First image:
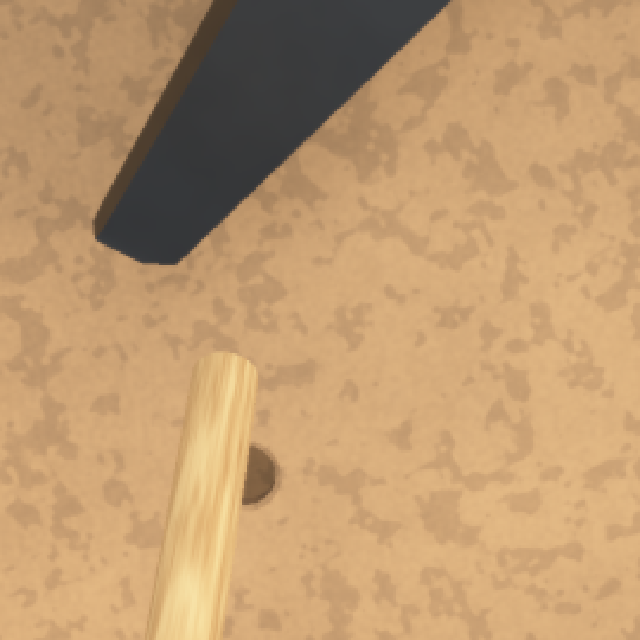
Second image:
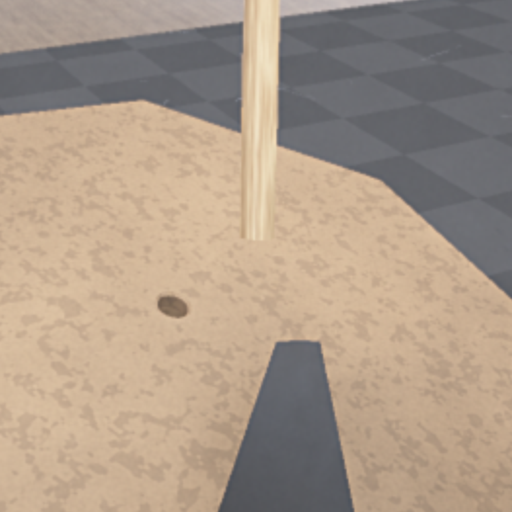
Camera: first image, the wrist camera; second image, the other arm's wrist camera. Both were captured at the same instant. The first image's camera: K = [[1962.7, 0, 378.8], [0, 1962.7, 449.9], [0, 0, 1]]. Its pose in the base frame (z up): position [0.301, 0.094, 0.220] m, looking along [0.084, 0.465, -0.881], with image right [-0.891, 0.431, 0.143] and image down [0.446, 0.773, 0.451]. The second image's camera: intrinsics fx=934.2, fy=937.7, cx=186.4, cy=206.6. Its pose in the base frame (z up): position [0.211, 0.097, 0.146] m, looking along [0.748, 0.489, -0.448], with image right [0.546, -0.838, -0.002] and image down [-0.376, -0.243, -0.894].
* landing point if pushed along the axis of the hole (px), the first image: [246, 330]
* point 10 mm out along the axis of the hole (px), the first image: [238, 499]
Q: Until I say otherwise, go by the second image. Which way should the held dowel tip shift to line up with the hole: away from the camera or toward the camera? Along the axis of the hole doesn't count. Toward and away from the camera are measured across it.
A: away
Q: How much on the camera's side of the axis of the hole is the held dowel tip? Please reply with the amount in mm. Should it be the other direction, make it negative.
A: 10.5
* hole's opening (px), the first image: [245, 476]
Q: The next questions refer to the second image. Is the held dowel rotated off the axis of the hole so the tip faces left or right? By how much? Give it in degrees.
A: 19° right
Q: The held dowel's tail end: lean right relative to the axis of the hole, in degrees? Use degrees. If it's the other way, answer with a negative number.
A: -19
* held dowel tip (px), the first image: [225, 377]
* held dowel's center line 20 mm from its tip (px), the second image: [259, 105]
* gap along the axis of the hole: 27.5 mm
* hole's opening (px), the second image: [173, 304]
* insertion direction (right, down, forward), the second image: [-0.25, 0.78, 0.57]
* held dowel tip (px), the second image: [257, 237]
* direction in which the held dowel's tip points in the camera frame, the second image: [-0.01, 0.99, 0.12]
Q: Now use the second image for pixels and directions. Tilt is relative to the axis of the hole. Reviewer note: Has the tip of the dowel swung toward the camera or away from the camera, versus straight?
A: The tip has swung 27° toward the camera.
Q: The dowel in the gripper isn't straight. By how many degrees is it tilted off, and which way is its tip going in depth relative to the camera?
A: 27°, tip toward the camera
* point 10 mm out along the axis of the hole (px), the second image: [187, 262]
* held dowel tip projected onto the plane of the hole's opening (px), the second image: [209, 361]
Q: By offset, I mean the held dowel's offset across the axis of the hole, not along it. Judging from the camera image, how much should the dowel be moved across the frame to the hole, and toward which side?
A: 9.2 mm toward the left
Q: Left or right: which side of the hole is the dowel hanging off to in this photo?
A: right
